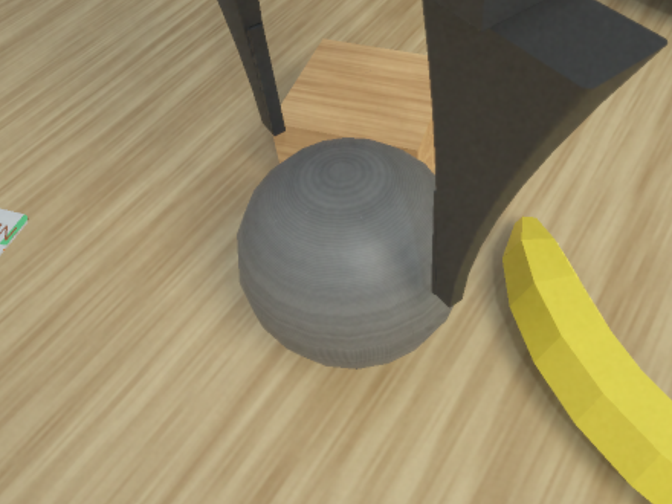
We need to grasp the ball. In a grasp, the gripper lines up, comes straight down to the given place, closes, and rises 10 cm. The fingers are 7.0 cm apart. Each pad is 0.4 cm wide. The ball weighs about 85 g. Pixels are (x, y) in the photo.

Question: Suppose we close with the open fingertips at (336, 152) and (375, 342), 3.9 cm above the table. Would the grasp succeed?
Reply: Yes.
